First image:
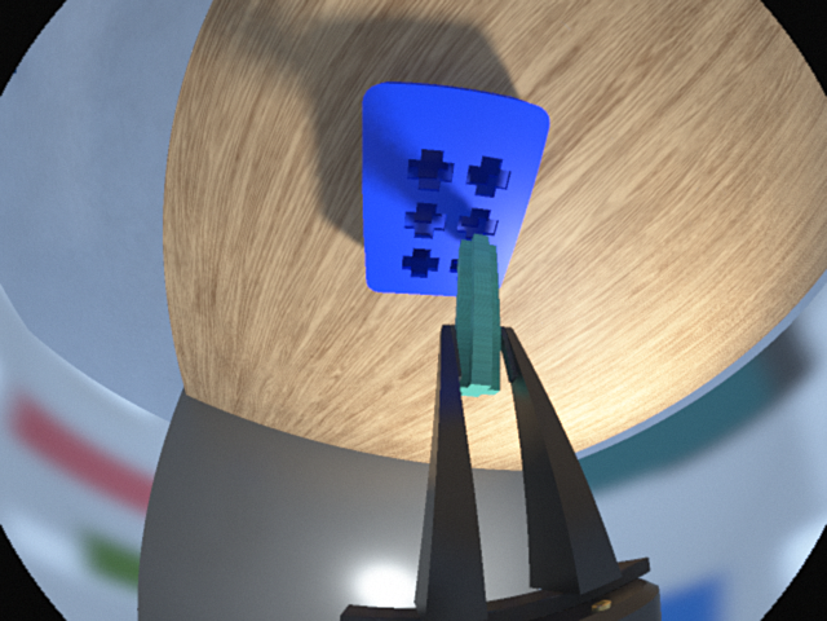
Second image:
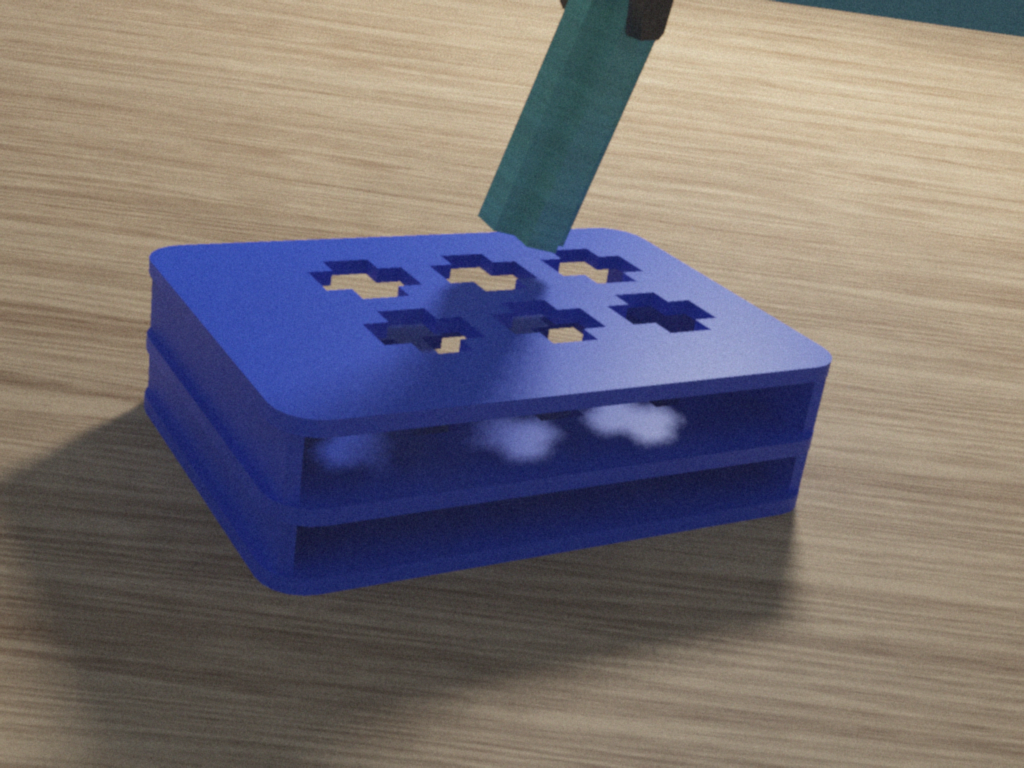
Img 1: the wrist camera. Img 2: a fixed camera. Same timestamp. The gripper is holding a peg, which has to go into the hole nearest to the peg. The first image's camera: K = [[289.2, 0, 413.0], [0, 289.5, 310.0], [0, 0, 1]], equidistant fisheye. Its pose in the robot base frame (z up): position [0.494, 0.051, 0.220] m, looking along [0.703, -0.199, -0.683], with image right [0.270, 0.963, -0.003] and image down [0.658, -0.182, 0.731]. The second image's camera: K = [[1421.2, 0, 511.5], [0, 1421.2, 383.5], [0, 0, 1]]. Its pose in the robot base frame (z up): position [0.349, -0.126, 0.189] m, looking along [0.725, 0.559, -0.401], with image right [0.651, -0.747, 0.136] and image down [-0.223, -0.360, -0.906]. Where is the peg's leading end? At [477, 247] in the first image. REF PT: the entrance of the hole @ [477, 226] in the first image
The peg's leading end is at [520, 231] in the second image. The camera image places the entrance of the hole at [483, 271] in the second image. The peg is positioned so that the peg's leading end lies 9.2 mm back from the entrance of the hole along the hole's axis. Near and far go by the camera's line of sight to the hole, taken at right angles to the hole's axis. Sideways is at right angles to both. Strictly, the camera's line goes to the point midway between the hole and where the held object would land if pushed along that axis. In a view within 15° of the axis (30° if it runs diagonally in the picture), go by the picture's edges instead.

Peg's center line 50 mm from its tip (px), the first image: [477, 332]
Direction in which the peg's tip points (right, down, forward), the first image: [0.12, -0.86, 0.49]
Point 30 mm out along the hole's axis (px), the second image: [501, 139]
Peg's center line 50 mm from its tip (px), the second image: [613, 18]
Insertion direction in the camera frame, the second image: [-0.14, 0.91, 0.40]
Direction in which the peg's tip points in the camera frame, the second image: [-0.39, 0.85, 0.35]
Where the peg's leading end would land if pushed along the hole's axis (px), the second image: [514, 270]
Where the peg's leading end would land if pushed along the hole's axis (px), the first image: [474, 238]
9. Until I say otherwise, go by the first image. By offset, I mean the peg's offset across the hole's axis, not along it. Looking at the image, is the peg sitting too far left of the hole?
Yes
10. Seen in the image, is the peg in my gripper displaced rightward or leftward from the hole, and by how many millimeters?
Leftward, 4 mm
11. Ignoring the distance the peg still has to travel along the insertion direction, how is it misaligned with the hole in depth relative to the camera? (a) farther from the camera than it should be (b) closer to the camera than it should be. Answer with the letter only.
a
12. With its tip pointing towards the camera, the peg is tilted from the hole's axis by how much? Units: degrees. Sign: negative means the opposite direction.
10
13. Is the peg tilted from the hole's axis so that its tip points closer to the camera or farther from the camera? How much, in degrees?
Closer, 10°
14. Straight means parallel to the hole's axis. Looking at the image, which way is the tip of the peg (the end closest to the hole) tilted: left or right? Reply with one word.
right
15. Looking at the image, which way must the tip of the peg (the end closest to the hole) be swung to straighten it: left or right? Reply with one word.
left
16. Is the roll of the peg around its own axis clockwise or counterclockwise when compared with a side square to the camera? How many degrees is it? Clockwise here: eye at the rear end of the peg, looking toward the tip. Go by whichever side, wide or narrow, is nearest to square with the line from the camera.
Clockwise, 14°
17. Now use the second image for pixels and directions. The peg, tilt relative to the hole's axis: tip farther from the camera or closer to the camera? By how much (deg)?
Closer, 2°
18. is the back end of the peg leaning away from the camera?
yes
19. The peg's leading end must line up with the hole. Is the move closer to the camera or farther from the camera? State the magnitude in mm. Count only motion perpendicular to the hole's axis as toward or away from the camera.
Closer, 4 mm
